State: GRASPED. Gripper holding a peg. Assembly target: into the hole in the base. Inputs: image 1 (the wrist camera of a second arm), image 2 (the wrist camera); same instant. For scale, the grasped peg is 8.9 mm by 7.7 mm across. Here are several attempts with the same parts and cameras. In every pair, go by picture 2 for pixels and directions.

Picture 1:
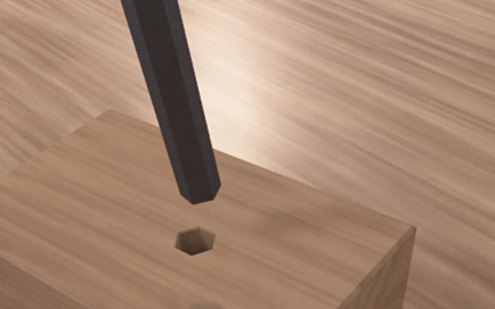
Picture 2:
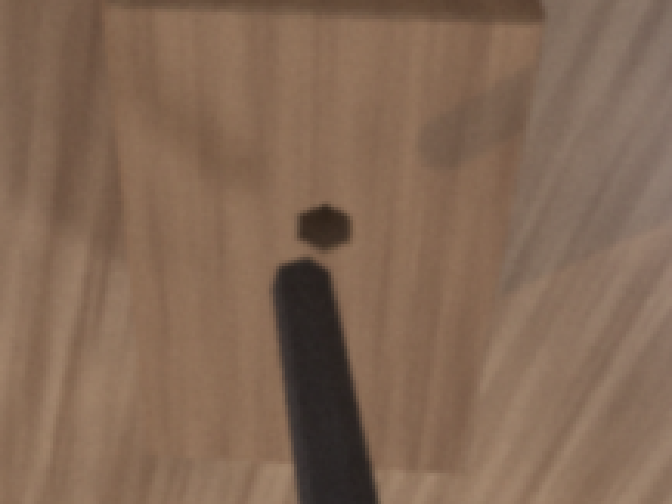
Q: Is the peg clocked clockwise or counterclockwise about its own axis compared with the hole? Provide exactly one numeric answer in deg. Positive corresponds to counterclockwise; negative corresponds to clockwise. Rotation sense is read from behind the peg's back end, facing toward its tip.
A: -14
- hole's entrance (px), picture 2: (324, 229)
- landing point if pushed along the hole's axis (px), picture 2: (304, 226)
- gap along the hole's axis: 11.7 mm

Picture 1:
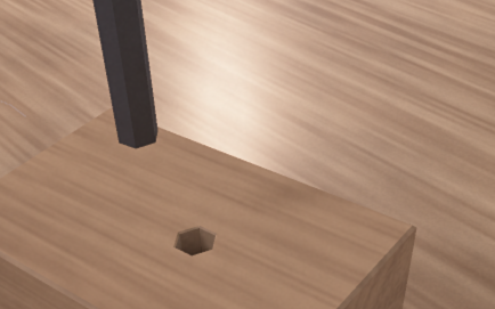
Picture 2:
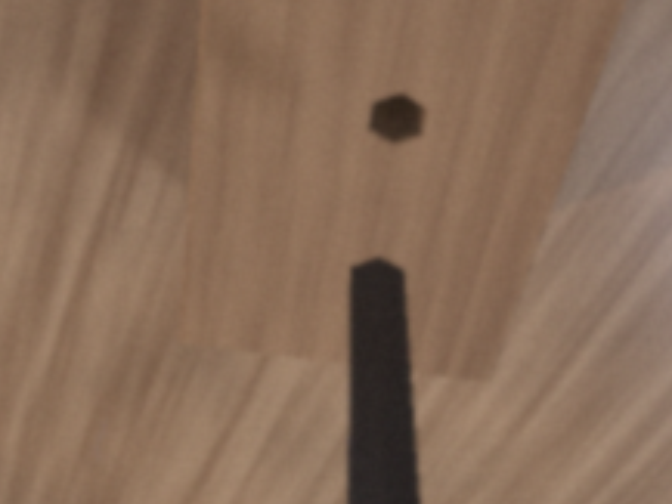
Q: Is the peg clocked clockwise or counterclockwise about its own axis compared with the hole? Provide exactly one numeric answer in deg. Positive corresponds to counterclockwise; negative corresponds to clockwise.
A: 6
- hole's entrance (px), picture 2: (397, 119)
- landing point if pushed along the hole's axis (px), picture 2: (374, 187)
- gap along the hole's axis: 20.6 mm

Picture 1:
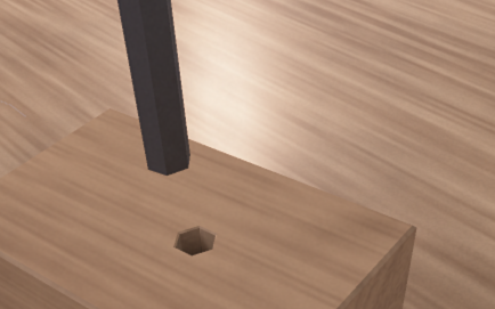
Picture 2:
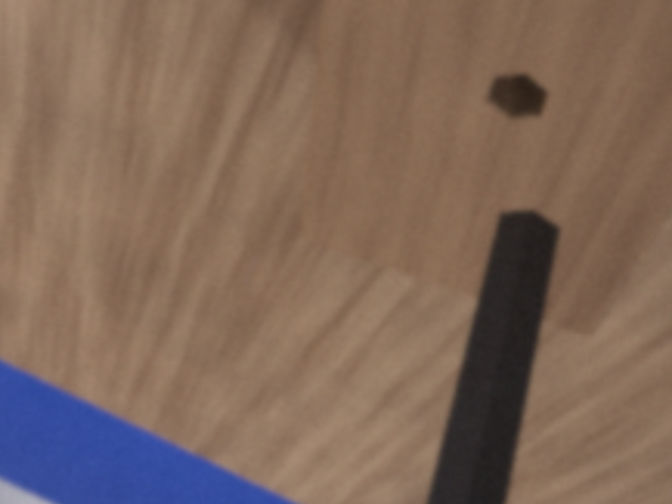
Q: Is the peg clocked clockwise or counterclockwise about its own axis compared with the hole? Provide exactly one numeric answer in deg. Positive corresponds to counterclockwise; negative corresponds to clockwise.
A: 6
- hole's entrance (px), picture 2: (517, 97)
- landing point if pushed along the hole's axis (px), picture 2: (556, 102)
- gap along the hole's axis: 23.6 mm

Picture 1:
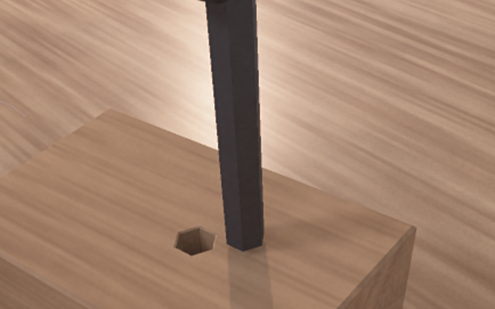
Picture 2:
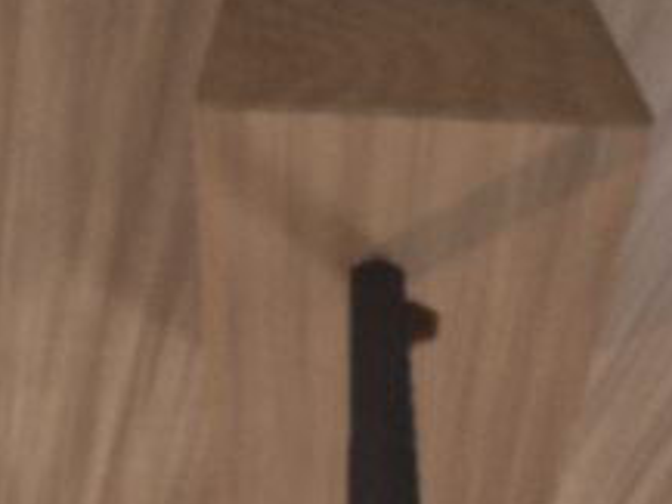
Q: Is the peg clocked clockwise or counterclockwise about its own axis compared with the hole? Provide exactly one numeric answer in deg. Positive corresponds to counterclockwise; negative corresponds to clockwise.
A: 0
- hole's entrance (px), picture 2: (410, 325)
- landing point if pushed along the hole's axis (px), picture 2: (376, 274)
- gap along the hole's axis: 1.1 mm

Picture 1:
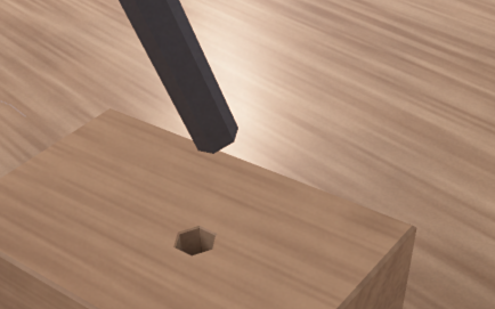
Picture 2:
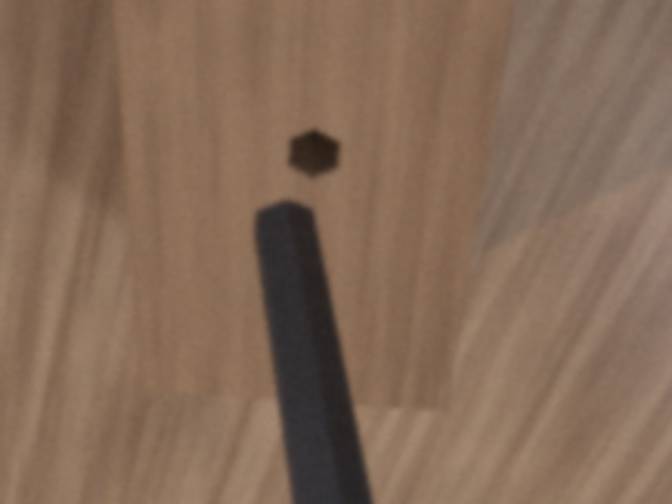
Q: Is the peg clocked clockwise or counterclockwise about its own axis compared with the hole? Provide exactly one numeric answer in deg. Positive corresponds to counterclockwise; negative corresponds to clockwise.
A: -4
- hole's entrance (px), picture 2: (314, 154)
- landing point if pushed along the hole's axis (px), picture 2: (293, 120)
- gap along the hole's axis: 25.4 mm
